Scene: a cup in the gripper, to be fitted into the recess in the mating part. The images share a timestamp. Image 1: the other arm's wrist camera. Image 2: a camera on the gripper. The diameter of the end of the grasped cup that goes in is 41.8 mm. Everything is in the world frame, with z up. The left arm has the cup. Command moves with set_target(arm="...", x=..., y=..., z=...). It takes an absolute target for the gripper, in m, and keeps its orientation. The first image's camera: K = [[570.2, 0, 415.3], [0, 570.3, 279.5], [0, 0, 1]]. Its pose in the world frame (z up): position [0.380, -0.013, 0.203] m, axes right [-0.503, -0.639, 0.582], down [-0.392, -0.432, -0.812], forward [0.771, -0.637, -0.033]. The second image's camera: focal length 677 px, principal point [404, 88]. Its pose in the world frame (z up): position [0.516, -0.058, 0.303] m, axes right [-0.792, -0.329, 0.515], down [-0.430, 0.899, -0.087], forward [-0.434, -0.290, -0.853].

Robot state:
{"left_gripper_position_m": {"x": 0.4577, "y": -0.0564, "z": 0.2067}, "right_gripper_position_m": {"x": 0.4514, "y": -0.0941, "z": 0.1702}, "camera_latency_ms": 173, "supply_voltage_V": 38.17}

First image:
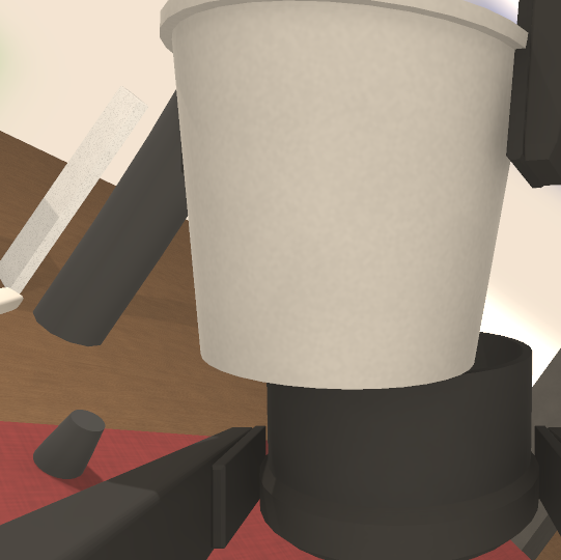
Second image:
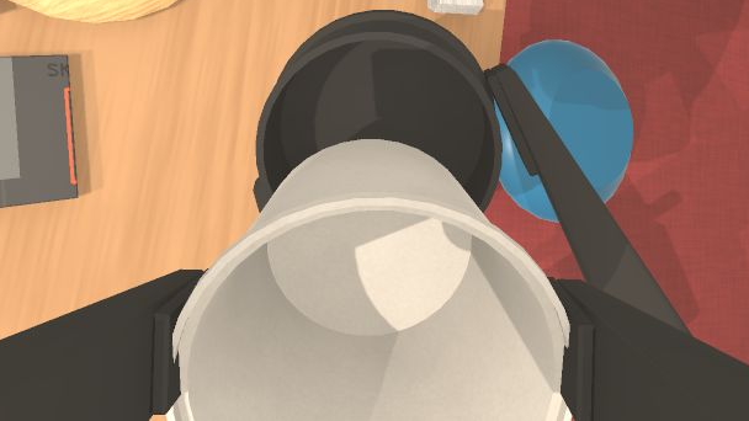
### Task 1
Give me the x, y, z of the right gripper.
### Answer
{"x": 0.4514, "y": -0.0941, "z": 0.1702}
